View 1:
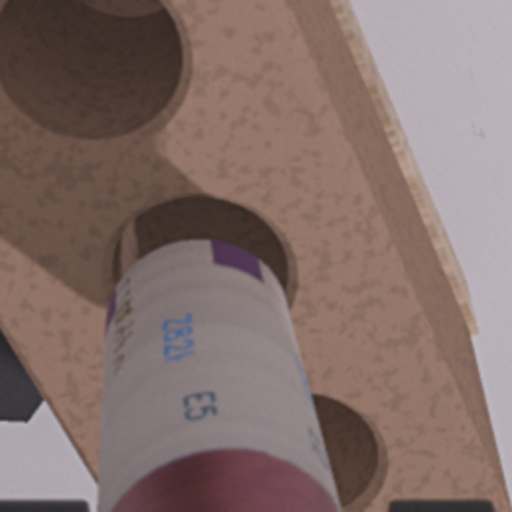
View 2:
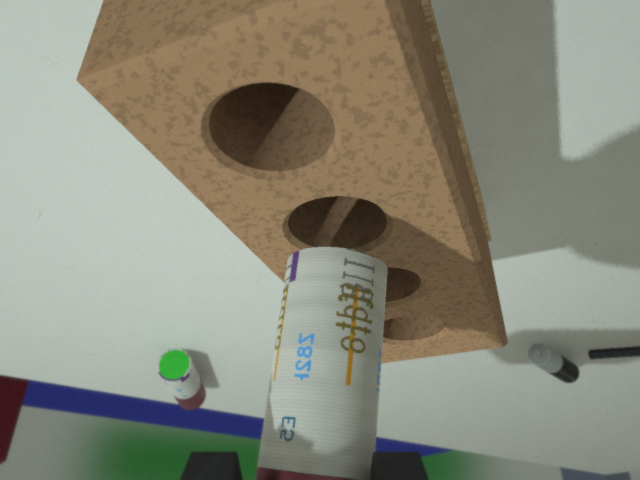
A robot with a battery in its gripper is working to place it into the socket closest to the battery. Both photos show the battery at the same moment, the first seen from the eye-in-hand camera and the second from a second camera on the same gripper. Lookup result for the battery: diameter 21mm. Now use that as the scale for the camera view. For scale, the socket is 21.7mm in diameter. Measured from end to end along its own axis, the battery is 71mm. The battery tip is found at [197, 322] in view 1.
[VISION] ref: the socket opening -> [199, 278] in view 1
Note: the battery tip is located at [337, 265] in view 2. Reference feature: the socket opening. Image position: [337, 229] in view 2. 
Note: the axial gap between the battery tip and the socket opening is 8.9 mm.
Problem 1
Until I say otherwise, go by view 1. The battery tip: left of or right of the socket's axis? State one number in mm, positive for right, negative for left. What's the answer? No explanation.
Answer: 0
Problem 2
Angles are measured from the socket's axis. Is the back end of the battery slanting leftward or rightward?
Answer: It slants rightward.
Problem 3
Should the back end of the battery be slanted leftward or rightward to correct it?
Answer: It should be slanted leftward.
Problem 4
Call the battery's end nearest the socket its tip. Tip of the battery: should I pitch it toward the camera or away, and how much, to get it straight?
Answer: Toward, 9°
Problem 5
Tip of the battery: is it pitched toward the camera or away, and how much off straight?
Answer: Away, 9°
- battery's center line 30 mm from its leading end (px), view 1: [214, 483]
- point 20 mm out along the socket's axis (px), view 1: [188, 388]
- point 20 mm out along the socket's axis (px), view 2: [339, 313]
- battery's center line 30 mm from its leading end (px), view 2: [321, 413]
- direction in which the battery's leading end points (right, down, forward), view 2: [0.11, -0.91, 0.39]
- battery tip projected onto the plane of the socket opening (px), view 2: [336, 229]
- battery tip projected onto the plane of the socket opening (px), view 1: [201, 277]
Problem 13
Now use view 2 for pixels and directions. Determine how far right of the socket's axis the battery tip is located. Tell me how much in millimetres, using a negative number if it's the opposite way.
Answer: 0
